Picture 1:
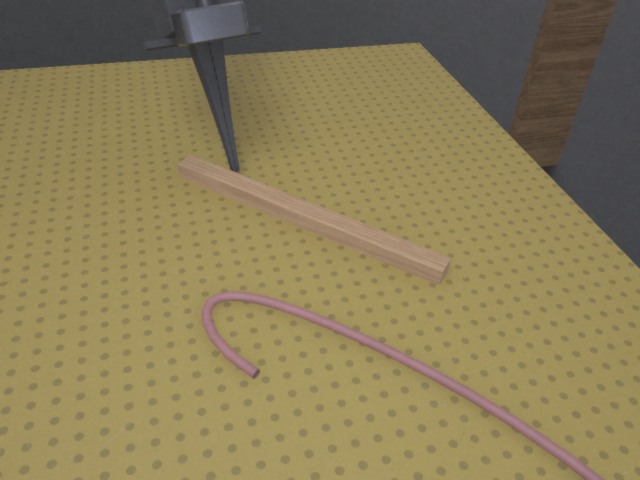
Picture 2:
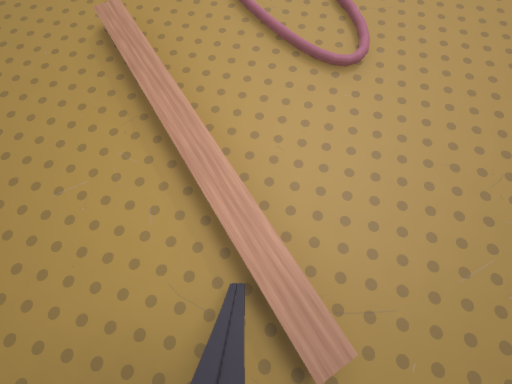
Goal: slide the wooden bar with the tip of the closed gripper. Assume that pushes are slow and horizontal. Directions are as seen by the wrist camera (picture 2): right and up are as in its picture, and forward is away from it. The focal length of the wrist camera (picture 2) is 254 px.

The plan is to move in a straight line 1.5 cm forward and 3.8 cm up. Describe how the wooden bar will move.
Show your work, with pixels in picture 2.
The push goes from [237, 289] to [240, 196].
In picture 2, it goes mostly up.
The center of mass is at [189, 136].
The push's line passes right of the center of mass.
Pushing up, right of the center of mass, turns it counterclockwise.
Answer: It slides, and turns counterclockwise by about 10° (seen from above).
